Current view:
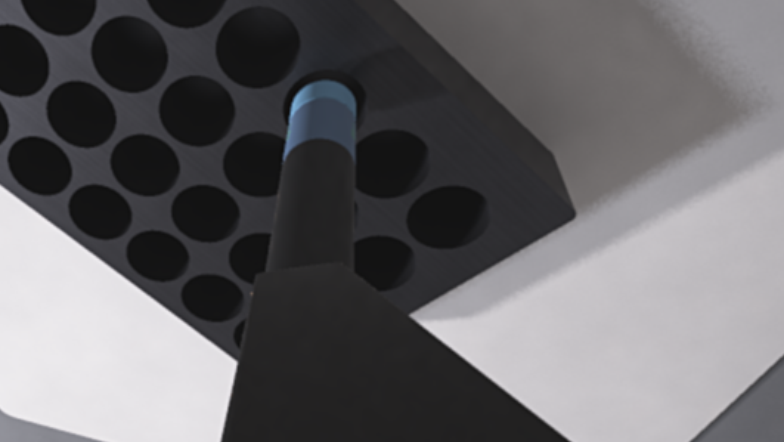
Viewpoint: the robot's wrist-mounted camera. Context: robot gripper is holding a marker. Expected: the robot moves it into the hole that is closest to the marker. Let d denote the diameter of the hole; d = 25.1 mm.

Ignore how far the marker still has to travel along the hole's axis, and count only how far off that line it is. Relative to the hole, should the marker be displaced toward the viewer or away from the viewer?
Away from the viewer
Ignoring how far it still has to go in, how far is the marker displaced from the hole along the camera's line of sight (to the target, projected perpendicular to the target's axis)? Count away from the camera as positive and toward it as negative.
-3.2 mm
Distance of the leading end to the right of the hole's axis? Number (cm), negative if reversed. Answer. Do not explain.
-0.04
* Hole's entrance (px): (324, 108)
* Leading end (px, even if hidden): (323, 108)
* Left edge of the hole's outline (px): (282, 108)
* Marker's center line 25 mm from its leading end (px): (319, 150)
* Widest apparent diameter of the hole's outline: 86 px
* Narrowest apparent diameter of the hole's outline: 74 px
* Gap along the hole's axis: 0.64 cm
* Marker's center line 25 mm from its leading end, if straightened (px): (320, 150)
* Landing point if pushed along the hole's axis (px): (324, 98)
